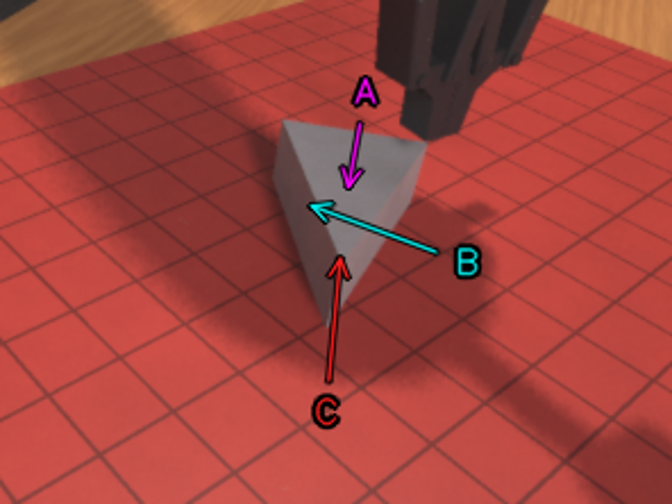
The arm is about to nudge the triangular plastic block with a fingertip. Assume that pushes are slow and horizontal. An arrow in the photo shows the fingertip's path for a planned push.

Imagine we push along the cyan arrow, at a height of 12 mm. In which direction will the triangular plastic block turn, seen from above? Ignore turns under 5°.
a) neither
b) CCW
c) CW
c
